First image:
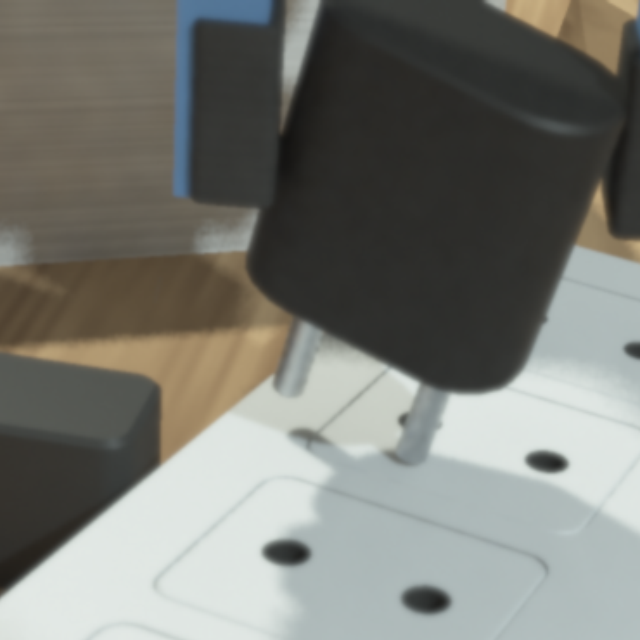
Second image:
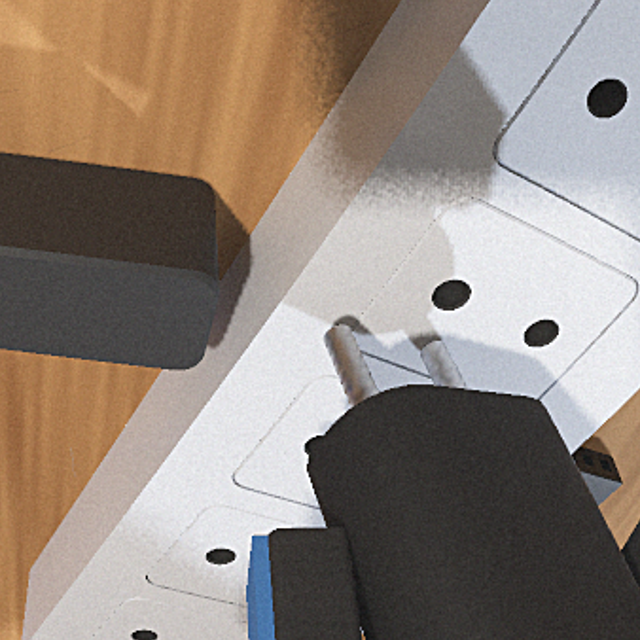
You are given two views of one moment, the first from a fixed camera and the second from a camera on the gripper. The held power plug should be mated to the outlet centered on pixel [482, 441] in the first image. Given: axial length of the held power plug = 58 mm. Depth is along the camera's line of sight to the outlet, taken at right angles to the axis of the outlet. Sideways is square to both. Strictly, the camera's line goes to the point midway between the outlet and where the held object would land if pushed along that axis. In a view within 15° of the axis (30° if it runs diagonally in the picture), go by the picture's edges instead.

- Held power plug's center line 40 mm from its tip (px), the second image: (489, 571)
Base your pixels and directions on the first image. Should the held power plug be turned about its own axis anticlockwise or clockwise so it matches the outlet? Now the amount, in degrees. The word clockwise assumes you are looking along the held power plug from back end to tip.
Clockwise, 1.3 deg
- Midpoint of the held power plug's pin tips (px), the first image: (348, 423)
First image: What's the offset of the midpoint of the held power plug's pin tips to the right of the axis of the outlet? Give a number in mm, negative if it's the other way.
-18.2
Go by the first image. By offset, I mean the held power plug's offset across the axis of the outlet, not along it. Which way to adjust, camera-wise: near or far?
Far.
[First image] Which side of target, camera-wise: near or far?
Near.
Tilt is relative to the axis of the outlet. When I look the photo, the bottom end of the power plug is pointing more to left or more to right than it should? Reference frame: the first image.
left
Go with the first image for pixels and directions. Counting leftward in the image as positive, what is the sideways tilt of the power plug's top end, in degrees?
-12.3°
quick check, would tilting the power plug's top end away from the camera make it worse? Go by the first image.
no
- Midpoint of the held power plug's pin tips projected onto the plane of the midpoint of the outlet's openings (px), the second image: (382, 328)
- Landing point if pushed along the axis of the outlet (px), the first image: (347, 441)
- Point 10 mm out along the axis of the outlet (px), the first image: (490, 377)
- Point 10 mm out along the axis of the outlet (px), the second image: (515, 359)
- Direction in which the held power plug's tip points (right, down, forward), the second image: [-0.21, -0.70, 0.69]
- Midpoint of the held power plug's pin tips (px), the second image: (386, 340)
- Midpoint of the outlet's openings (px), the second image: (498, 315)
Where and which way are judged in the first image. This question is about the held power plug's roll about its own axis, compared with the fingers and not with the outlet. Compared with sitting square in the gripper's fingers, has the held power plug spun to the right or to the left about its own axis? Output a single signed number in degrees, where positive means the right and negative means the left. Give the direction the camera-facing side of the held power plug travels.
-24.8
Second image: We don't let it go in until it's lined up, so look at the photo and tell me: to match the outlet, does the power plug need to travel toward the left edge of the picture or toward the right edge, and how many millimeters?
Toward the right edge, 17.8 mm
